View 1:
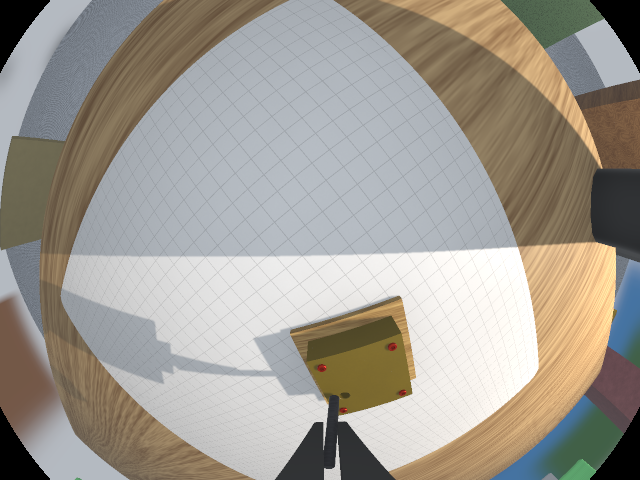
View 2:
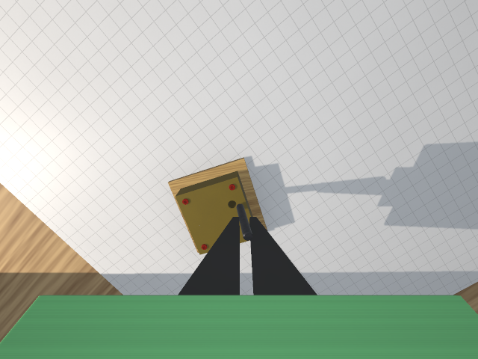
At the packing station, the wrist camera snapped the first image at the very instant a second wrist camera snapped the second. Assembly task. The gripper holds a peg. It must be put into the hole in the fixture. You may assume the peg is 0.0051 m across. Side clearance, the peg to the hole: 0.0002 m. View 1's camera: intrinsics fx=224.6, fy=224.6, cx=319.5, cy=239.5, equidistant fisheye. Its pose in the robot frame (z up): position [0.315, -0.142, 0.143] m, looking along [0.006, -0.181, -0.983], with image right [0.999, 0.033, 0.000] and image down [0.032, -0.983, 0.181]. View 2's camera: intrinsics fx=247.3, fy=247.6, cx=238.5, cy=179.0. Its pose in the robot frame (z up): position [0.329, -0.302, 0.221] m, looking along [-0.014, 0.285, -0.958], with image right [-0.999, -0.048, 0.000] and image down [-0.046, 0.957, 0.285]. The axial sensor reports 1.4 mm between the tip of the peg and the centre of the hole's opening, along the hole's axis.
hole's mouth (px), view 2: (232, 204)
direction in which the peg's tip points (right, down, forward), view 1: [0.10, -0.19, 0.98]
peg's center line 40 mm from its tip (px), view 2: (247, 236)
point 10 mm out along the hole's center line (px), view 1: (346, 410)

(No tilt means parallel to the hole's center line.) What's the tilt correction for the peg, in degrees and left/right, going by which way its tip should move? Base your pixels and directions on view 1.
5.7° left

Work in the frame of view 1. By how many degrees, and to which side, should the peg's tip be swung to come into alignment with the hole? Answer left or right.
5.7 degrees, left
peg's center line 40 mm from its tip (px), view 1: (328, 465)
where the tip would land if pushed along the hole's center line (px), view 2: (240, 206)
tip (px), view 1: (334, 397)
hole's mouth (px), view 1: (344, 395)
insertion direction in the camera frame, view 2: [0.00, -0.29, 0.96]
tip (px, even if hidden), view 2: (240, 206)

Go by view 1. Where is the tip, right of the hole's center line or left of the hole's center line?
left

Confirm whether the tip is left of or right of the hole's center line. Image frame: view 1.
left
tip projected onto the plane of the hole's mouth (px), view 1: (334, 395)
